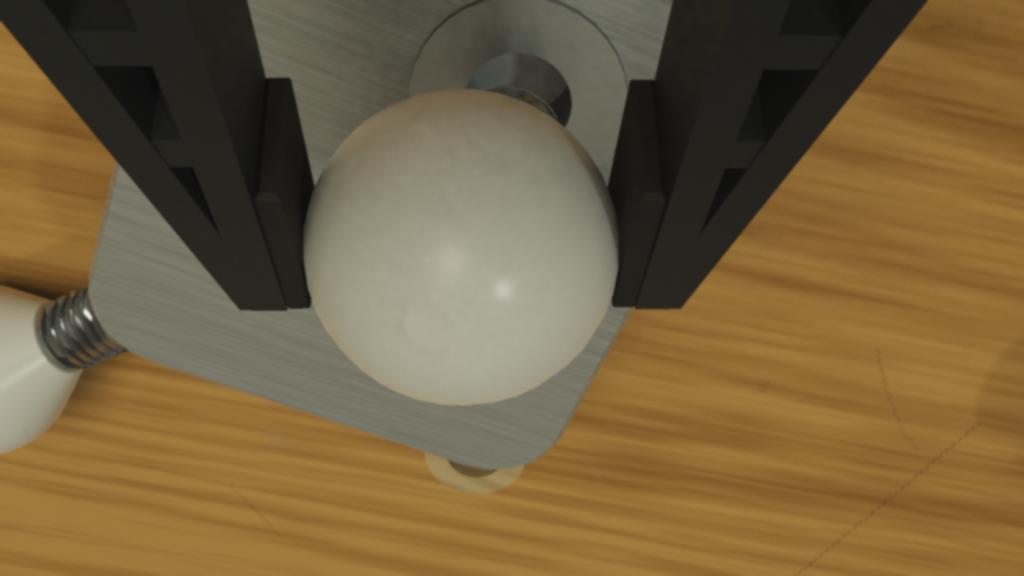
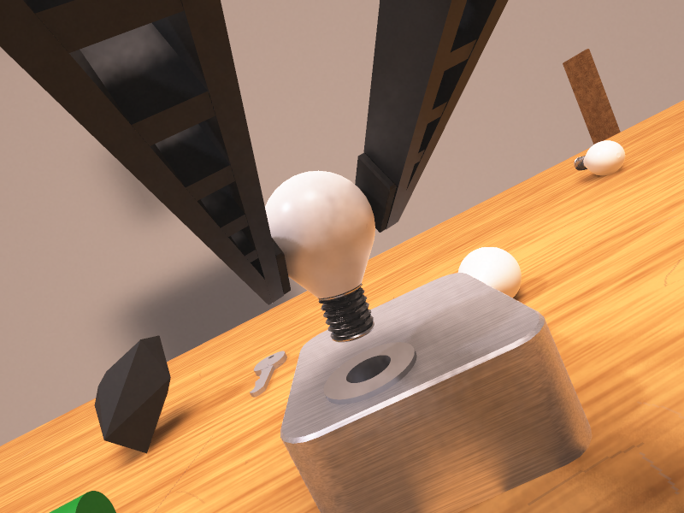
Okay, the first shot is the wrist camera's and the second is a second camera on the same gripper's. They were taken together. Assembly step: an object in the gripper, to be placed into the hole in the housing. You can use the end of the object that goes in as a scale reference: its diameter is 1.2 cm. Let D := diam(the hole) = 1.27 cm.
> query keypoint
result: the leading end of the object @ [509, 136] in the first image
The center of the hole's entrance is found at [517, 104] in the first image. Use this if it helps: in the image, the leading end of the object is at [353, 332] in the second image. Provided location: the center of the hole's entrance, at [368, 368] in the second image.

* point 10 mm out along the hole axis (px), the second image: [351, 334]
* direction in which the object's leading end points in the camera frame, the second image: [0.31, 0.94, 0.16]
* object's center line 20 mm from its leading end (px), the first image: [477, 211]
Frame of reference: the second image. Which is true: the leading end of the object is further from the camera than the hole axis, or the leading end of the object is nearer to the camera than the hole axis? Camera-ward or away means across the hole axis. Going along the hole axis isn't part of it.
nearer
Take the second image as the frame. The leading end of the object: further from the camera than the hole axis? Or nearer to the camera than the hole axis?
nearer
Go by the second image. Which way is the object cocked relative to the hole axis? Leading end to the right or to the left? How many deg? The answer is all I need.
7° left
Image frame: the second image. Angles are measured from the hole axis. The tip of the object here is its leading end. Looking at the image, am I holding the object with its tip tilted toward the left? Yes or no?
Yes
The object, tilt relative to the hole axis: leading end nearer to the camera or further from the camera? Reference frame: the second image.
further
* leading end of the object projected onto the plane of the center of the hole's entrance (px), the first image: [513, 97]
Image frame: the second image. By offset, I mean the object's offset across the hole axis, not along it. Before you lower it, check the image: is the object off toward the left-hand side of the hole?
No
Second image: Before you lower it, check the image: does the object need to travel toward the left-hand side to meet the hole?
Yes
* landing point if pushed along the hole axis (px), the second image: [371, 368]
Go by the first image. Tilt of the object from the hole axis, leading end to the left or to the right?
right
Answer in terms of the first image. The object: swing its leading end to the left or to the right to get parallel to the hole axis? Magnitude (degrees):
6° left
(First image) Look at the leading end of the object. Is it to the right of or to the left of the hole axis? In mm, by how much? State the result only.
0.6 mm left
